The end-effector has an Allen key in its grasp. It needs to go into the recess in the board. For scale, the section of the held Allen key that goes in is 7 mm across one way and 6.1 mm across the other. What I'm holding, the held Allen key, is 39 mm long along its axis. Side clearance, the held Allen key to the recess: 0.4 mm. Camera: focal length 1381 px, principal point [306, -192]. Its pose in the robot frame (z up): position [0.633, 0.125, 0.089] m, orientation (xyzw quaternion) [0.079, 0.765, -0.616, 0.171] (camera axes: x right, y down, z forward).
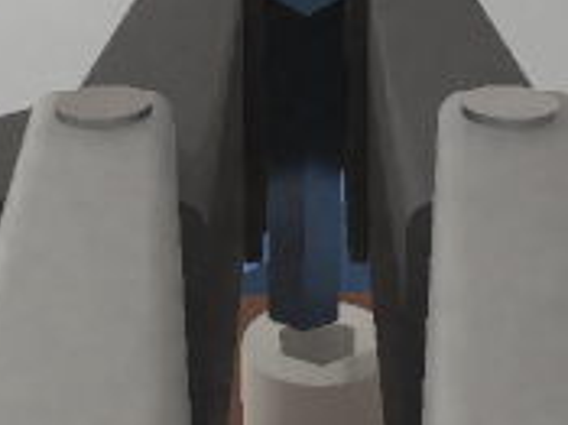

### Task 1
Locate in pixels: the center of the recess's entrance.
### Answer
[319, 340]
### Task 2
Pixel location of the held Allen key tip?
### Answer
[303, 312]
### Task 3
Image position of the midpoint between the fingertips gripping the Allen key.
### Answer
[306, 49]
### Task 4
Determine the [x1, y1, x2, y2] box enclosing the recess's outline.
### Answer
[279, 318, 359, 365]
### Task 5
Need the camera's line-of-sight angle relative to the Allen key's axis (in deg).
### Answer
58
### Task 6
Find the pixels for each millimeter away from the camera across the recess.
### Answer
6.3
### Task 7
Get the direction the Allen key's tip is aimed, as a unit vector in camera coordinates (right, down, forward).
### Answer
[-0.01, 0.98, 0.21]
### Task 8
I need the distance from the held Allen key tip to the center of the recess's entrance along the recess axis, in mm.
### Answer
3.5
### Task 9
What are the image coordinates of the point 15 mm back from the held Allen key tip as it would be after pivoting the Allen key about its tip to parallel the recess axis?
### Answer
[304, 147]
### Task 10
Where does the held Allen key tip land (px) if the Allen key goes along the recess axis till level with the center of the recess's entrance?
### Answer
[303, 348]
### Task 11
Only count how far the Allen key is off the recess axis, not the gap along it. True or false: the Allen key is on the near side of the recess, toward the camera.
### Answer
True
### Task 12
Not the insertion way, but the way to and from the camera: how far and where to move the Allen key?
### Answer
1.3 mm farther from the camera
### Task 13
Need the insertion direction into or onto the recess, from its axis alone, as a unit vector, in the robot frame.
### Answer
[0.36, 0.06, -0.93]
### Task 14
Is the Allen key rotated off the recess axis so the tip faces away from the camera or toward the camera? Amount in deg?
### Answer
2° away
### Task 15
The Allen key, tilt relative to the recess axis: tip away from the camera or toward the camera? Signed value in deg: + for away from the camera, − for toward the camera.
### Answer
2
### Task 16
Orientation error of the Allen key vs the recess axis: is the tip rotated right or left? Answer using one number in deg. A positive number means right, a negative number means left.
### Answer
0
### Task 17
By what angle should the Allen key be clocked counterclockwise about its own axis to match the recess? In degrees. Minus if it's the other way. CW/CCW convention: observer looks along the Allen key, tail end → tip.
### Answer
4
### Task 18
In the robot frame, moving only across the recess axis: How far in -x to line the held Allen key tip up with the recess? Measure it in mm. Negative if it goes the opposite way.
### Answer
1.1
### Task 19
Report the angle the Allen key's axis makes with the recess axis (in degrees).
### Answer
2
